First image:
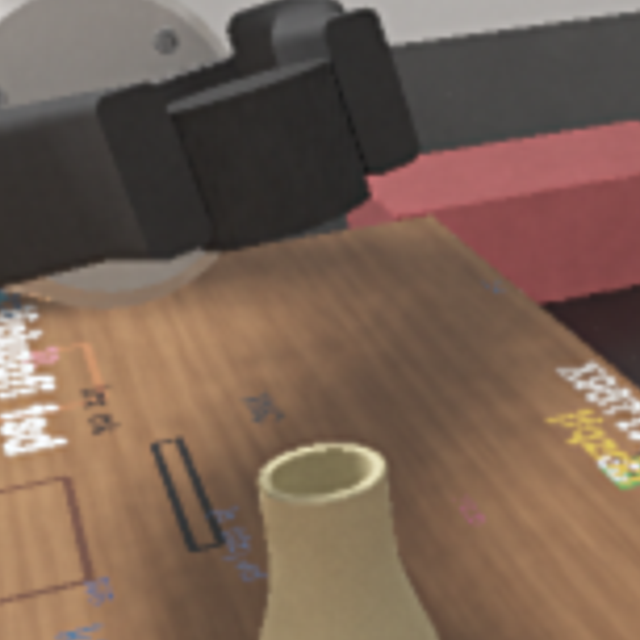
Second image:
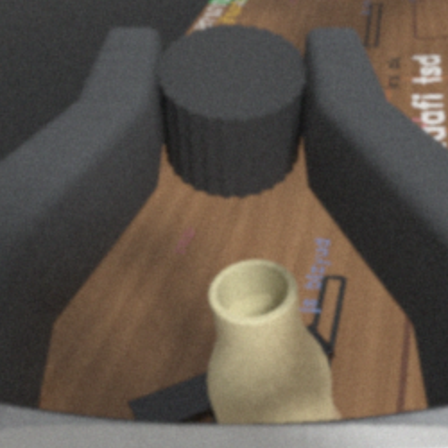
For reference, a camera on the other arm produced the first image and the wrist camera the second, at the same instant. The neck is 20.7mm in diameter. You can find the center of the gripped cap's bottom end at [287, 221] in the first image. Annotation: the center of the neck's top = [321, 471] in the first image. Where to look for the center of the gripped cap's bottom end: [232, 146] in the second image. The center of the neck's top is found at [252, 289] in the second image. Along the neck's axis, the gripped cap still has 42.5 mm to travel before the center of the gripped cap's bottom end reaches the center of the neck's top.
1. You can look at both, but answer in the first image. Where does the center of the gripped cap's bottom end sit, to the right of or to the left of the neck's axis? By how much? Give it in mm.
0.1 mm right
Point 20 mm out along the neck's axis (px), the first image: [305, 357]
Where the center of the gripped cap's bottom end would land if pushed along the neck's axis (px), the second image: [255, 284]
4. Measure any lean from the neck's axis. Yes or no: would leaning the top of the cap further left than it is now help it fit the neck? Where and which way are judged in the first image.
no
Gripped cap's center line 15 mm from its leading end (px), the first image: [253, 123]
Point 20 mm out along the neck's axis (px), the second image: [242, 232]
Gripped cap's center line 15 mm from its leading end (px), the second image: [232, 90]
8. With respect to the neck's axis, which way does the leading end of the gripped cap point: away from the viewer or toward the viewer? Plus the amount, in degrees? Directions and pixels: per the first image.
7 degrees toward
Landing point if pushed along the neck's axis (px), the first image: [322, 476]
